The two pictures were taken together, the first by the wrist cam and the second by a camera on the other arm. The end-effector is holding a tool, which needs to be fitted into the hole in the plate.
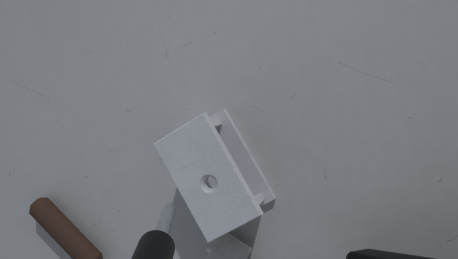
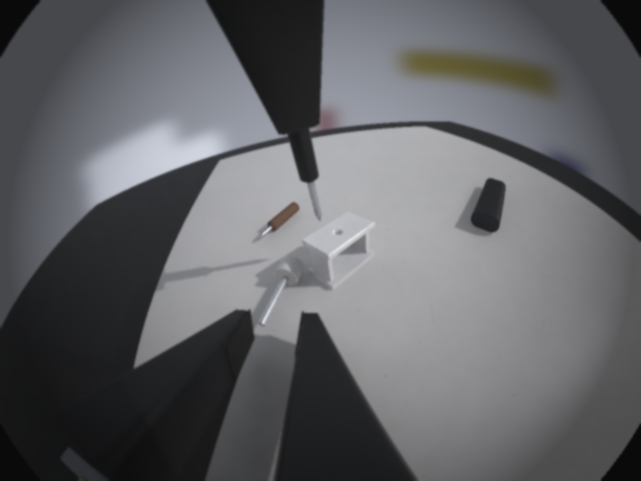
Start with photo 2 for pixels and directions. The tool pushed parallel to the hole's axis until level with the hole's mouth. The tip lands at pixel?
[320, 223]
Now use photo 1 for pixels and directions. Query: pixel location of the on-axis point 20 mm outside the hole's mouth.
[189, 196]
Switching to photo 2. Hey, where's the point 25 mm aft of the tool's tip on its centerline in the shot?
[313, 193]
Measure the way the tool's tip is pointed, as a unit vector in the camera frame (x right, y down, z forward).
[0.16, 0.59, 0.79]
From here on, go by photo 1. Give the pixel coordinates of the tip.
[171, 203]
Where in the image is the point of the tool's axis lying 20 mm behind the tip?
[164, 224]
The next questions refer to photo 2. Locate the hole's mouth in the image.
[337, 232]
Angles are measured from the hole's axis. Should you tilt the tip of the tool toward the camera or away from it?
toward
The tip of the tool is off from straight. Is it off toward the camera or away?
away
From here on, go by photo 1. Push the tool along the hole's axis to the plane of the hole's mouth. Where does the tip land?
[173, 202]
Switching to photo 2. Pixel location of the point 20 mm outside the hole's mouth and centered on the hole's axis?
[334, 203]
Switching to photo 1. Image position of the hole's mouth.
[208, 183]
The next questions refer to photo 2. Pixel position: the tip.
[320, 221]
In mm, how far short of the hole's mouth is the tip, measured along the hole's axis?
1.8 mm
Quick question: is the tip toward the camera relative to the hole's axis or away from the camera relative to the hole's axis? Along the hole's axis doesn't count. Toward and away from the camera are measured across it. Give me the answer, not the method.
Away
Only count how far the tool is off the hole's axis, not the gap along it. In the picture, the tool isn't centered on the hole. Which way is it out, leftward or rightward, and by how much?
Leftward, 9.9 mm
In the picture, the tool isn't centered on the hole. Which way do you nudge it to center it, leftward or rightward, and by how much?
Rightward, 9.9 mm
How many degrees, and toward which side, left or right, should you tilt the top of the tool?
3 degrees, right
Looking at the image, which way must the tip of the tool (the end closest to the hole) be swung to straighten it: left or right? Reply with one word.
left
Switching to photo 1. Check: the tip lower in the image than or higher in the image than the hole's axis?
Lower
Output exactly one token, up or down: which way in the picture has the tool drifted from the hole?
down
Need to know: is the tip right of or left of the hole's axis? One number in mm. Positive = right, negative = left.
-13.9
